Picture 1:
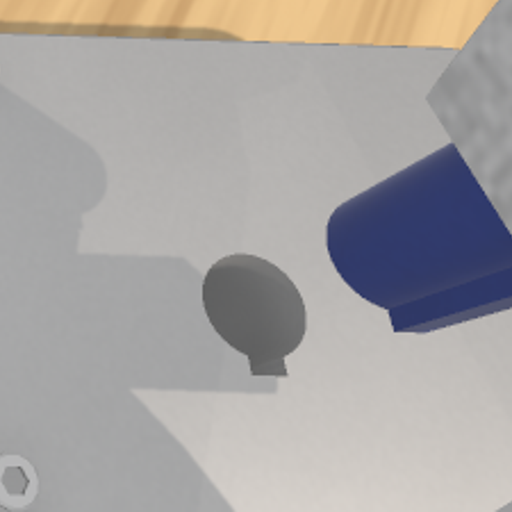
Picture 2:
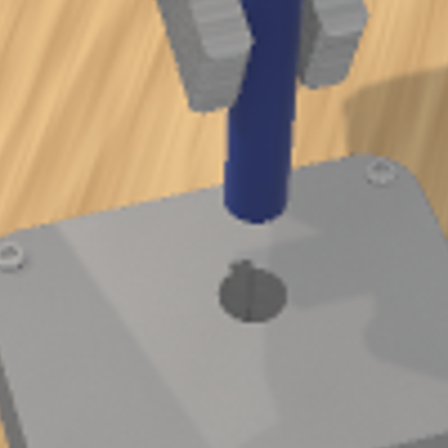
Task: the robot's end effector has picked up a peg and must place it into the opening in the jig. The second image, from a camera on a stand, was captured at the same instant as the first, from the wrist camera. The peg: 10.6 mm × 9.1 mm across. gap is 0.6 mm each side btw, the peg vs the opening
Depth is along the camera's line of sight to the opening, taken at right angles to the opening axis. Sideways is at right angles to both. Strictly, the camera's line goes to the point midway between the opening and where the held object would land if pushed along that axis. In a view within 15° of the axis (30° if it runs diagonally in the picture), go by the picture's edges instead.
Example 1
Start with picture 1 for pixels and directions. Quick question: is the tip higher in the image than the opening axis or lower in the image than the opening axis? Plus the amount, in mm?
lower, 0.4 mm
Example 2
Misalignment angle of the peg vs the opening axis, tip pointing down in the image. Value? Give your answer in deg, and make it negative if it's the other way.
0
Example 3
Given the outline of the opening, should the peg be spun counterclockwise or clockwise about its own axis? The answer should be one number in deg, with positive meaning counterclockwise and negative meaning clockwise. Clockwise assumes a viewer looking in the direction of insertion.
0
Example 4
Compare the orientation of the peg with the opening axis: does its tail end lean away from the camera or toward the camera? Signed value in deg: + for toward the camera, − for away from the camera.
0
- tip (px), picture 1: [385, 252]
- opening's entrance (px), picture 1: [254, 305]
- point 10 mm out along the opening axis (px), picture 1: [302, 283]
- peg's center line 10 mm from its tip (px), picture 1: [465, 217]
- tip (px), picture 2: [255, 198]
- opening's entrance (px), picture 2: [252, 295]
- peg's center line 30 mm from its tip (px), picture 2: [264, 53]
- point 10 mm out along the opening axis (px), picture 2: [255, 253]
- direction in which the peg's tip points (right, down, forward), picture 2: [0.00, 0.65, 0.76]
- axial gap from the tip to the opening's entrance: 22.5 mm
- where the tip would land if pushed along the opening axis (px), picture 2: [250, 294]
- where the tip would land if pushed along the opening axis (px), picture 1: [258, 308]
